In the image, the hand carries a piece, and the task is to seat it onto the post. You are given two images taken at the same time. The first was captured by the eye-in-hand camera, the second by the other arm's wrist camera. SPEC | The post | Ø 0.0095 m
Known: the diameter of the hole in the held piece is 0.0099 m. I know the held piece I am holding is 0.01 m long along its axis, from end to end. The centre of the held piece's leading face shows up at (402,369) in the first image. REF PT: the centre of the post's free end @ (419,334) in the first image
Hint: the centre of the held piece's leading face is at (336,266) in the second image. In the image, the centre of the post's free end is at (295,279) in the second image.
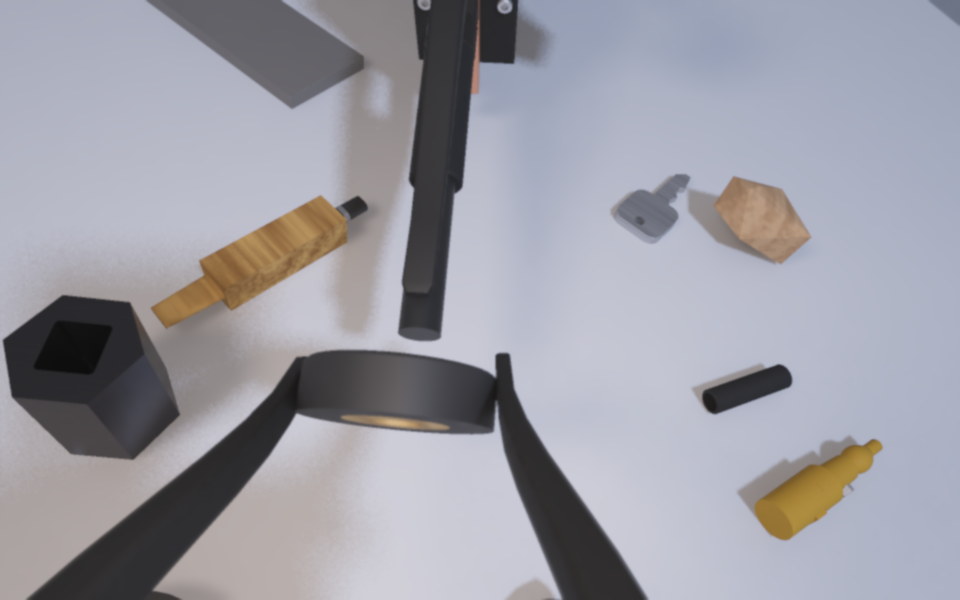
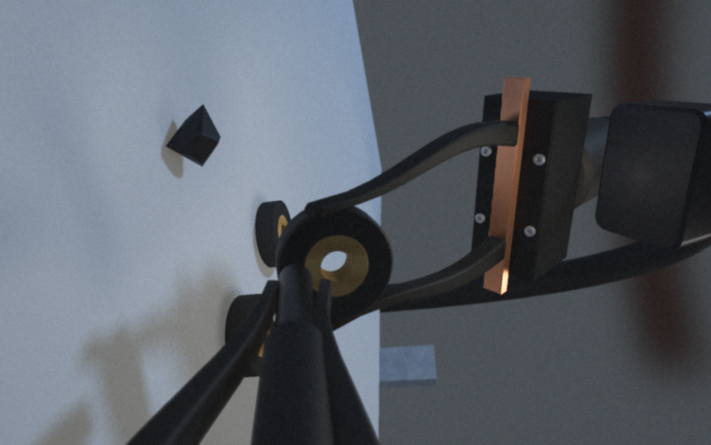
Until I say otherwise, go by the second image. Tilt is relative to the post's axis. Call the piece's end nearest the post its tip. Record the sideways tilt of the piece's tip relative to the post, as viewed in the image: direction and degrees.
Right, 5°
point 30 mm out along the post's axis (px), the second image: (295,247)
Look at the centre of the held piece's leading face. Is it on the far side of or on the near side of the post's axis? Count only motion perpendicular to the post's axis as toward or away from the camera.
far side
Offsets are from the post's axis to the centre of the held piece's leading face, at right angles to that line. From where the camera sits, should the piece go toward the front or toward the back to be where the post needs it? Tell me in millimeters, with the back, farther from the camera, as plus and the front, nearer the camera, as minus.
-1.8 mm
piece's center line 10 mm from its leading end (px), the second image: (331,256)
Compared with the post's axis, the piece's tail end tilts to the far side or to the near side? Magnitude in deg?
far side, 1 degree
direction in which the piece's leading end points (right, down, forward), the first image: [0.09, -0.96, 0.27]
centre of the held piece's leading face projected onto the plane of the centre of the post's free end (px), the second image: (339,280)
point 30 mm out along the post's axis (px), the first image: (404,477)
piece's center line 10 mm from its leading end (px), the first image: (395,422)
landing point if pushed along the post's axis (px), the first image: (408,314)
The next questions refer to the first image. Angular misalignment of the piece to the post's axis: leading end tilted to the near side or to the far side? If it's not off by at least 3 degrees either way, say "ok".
near side
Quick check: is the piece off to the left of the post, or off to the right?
It's off to the left.
